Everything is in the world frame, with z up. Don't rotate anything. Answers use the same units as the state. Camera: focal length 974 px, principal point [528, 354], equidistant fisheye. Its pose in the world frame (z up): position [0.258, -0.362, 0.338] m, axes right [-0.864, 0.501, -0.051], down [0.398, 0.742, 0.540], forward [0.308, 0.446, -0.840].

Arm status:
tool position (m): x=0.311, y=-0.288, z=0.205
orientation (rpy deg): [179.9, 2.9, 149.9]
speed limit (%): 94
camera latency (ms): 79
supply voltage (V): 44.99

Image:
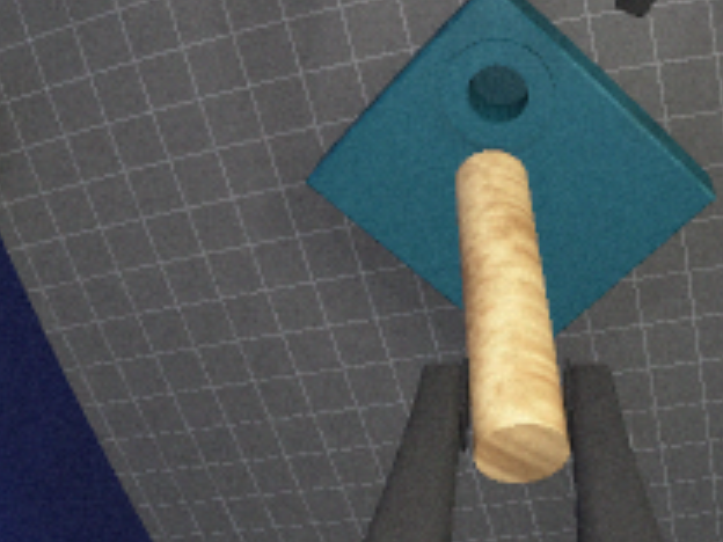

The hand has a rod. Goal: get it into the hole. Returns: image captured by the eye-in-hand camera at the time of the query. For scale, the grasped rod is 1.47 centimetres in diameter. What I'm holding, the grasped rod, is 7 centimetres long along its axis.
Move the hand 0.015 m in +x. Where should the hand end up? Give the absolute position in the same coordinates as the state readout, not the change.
x=0.326, y=-0.288, z=0.205
